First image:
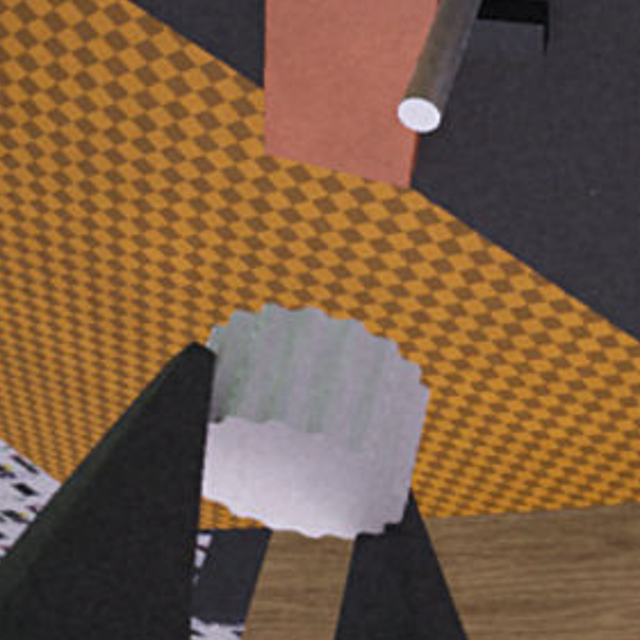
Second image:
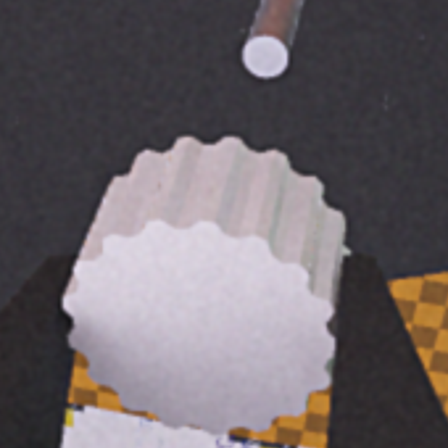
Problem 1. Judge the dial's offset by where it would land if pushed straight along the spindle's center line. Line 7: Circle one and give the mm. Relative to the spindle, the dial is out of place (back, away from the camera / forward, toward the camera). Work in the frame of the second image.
Forward, toward the camera, 0.8 mm
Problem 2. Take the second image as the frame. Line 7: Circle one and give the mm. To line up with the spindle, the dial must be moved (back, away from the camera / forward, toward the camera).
Back, away from the camera, 0.8 mm
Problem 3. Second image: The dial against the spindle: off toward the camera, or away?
toward the camera
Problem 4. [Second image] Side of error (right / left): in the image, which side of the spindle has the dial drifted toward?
Right
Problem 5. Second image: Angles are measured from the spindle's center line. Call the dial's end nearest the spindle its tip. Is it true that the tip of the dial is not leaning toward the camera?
No
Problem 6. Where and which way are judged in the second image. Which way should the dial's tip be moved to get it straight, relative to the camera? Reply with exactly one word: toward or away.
away
